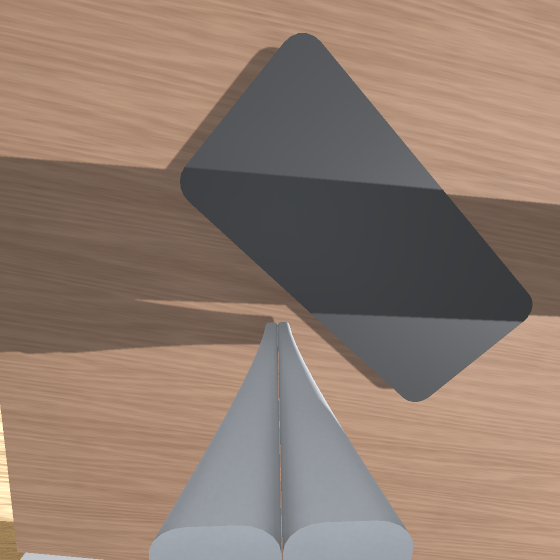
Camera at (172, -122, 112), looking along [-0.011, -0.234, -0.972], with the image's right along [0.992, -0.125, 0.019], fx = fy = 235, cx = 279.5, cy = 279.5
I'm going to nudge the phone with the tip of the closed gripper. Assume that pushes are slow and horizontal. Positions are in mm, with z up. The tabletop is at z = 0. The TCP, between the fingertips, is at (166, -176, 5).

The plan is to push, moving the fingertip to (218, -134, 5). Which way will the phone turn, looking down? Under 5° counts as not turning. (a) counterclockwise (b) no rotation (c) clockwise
b
